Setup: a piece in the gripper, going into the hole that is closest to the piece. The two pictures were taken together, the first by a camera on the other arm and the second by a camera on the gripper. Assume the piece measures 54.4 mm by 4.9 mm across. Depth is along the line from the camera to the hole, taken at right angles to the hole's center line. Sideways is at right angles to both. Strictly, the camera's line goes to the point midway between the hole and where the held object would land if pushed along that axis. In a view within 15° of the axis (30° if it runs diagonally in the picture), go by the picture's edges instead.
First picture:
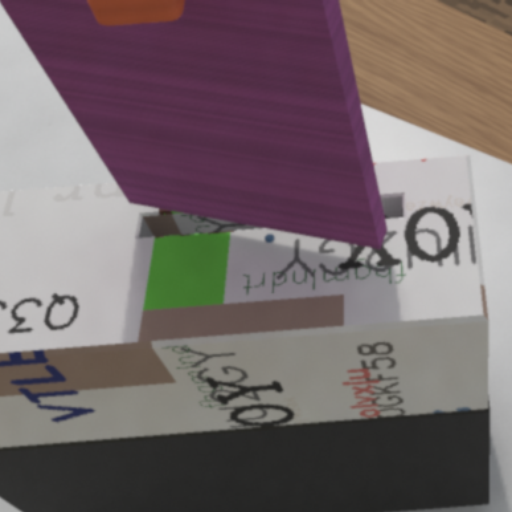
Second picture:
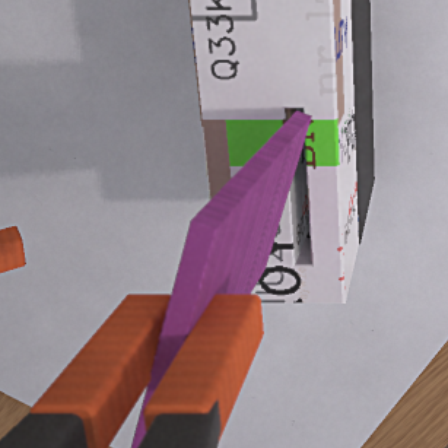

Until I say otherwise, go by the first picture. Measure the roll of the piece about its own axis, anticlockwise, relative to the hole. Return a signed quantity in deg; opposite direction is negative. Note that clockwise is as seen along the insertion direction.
-19
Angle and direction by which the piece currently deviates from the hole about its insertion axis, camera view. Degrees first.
19° clockwise
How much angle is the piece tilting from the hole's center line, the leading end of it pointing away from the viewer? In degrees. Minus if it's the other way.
1
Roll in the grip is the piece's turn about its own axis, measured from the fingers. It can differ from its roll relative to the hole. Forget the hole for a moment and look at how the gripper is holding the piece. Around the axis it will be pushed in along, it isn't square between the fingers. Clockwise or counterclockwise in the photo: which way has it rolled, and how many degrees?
clockwise, 19 degrees
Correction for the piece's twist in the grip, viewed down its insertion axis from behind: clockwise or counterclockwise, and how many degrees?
Counterclockwise 19°
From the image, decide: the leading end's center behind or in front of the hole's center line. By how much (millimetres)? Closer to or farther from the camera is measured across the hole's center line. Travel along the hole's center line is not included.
3 mm in front
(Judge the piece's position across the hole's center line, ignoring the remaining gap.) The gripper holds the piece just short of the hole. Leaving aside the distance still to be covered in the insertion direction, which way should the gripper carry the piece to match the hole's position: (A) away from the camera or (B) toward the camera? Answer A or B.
A
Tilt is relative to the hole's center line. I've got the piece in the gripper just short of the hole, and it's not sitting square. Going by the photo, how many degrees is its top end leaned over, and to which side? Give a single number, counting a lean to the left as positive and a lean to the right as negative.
2°
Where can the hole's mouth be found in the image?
(271, 215)
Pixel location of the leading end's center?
(255, 216)
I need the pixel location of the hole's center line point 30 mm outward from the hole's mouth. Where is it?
(233, 106)
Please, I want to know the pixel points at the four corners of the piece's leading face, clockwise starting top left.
(140, 185), (387, 230), (380, 250), (129, 203)
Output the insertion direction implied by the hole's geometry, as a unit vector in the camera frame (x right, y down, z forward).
[0.03, 0.53, 0.85]
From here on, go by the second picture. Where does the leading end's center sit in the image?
(281, 191)
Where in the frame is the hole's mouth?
(298, 190)
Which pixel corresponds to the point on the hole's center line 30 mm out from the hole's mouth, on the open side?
(273, 238)
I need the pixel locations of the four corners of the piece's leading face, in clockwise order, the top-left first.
(297, 110), (312, 115), (266, 267), (251, 262)
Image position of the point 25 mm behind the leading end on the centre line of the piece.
(253, 230)
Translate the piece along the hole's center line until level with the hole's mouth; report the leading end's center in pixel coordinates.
(284, 184)
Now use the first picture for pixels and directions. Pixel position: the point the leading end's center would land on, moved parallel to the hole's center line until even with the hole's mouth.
(261, 231)
